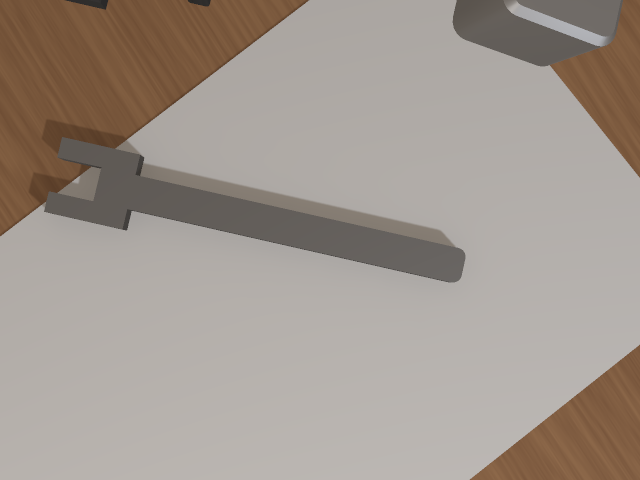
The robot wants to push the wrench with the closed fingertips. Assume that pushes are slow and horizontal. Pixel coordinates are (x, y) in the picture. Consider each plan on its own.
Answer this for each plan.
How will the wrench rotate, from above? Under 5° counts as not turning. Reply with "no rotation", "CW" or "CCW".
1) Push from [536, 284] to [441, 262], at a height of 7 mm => no rotation
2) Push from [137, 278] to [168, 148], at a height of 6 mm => CW
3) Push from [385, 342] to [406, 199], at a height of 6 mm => CCW
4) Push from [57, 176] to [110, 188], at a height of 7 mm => no rotation
